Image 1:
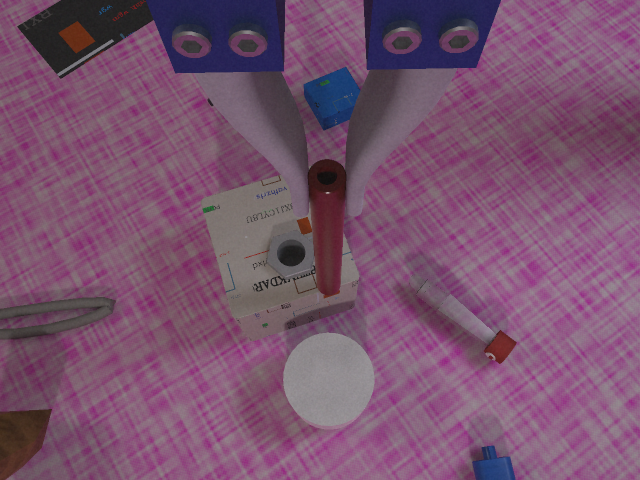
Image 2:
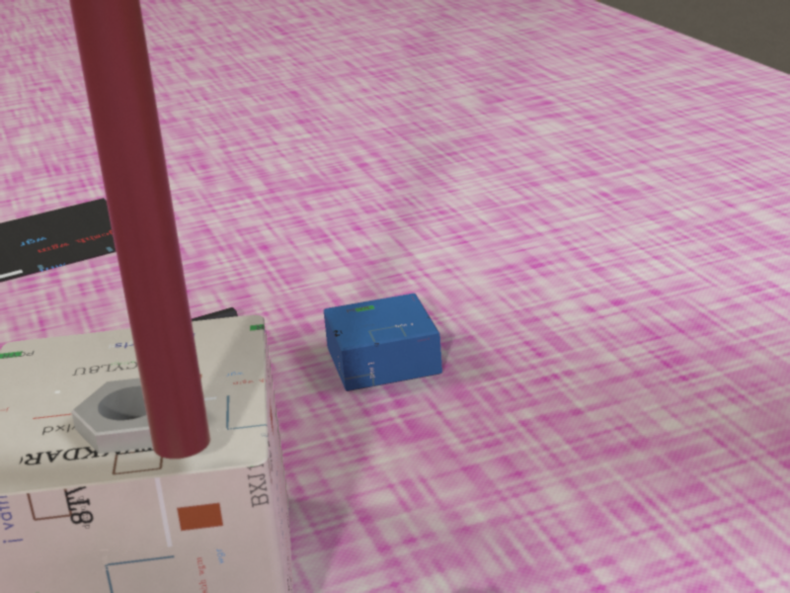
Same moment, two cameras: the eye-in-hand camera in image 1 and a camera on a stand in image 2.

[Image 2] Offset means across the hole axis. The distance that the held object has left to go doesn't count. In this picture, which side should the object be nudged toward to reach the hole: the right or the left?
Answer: It should be nudged toward the left.
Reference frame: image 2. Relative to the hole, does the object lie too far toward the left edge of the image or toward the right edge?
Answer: It lies too far toward the right edge.
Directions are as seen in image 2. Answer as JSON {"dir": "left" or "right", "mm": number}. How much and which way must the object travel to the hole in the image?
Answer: {"dir": "left", "mm": 8}
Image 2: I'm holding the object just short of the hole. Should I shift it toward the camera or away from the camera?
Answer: I should shift it away from the camera.
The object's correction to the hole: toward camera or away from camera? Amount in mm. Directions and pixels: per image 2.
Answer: Away from camera, 21 mm.
